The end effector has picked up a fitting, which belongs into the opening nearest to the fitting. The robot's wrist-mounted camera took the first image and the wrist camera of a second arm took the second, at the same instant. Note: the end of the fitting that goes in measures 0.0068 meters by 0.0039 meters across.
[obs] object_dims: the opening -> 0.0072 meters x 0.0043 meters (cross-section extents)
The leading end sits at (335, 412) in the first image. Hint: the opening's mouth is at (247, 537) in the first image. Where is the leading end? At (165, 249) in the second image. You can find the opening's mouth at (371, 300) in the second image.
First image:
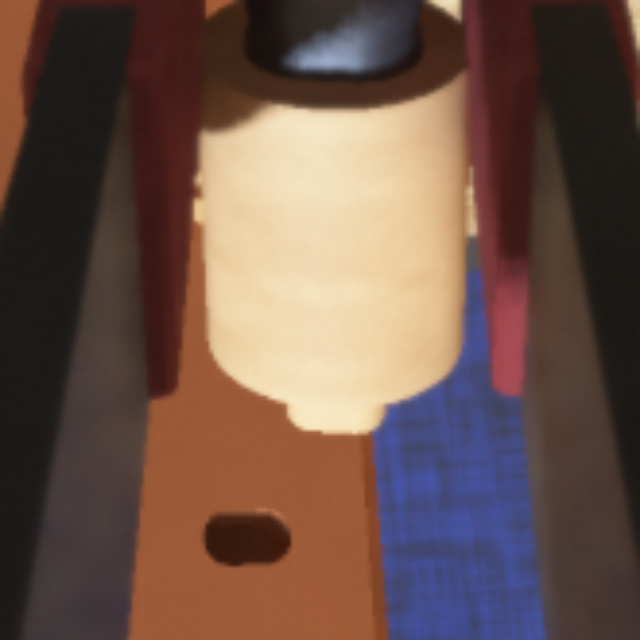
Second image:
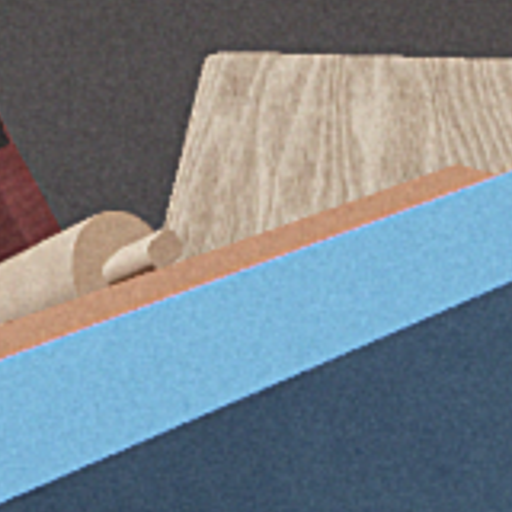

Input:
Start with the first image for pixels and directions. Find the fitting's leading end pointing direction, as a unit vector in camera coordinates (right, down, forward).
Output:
[0.00, 0.89, 0.46]
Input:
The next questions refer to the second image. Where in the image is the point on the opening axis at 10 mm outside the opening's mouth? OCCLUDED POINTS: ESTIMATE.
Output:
(298, 274)
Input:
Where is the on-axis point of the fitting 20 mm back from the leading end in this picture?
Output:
(45, 306)
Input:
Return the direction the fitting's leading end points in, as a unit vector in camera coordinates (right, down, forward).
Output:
[0.73, -0.39, -0.56]
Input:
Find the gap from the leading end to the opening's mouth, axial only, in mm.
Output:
30.2 mm
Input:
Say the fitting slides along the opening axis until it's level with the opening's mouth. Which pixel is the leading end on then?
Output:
(372, 323)
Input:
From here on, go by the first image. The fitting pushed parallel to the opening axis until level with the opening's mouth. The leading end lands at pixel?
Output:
(249, 503)
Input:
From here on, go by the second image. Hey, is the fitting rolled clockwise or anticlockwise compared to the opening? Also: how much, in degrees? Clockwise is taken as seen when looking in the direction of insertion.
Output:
clockwise, 13.0°
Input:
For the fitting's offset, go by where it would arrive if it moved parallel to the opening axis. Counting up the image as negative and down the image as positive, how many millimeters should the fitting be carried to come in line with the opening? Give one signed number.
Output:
-2.2 mm
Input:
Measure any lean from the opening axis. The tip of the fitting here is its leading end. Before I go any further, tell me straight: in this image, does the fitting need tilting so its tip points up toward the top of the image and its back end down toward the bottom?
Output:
No
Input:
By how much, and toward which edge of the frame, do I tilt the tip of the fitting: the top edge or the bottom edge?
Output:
33.3° toward the bottom edge
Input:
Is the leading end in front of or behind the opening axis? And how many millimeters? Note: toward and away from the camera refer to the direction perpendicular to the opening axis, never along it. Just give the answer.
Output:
behind, 1.4 mm
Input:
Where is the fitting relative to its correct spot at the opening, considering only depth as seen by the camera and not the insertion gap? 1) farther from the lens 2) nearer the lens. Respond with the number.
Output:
1
